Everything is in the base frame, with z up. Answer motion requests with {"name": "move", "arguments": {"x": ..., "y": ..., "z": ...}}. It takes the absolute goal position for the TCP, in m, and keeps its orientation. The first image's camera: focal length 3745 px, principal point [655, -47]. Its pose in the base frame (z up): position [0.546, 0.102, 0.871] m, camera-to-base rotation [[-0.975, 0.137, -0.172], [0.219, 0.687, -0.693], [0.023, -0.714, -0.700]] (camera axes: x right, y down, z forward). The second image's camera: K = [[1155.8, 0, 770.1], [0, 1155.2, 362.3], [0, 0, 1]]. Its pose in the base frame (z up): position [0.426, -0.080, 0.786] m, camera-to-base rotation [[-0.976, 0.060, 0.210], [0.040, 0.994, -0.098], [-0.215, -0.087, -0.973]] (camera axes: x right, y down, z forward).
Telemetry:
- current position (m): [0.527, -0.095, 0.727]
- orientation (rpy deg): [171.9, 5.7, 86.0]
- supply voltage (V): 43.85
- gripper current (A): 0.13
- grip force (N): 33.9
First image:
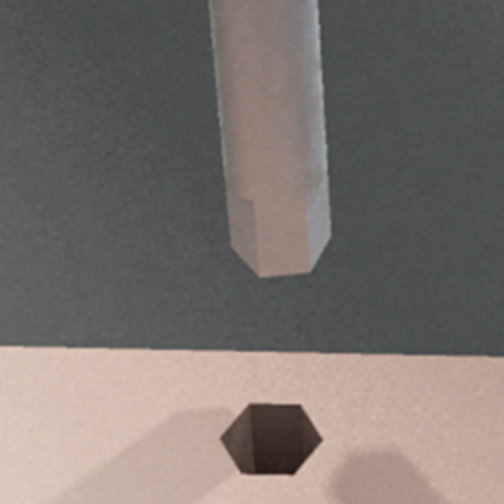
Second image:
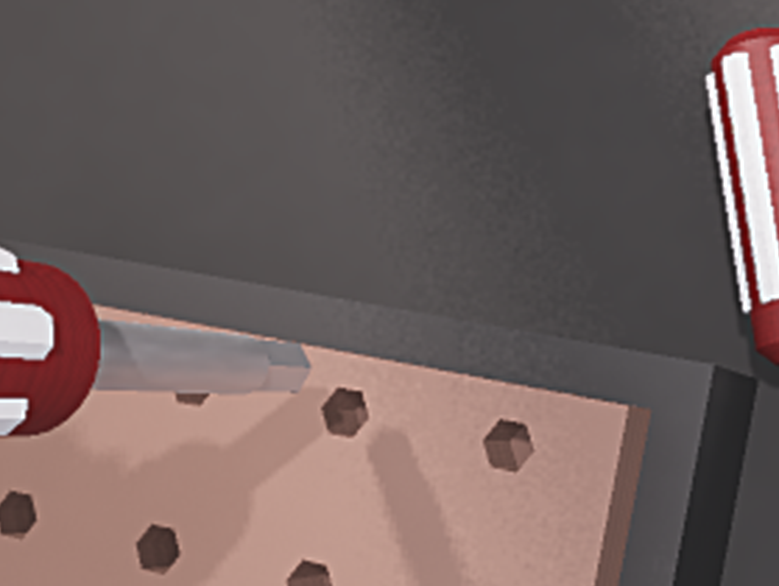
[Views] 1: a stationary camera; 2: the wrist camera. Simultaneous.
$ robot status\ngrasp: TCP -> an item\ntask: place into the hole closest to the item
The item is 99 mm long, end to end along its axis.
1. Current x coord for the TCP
0.527 m

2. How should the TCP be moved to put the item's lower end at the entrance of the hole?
{"name": "move", "arguments": {"x": 0.530, "y": -0.090, "z": 0.709}}

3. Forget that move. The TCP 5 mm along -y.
{"name": "move", "arguments": {"x": 0.527, "y": -0.100, "z": 0.727}}
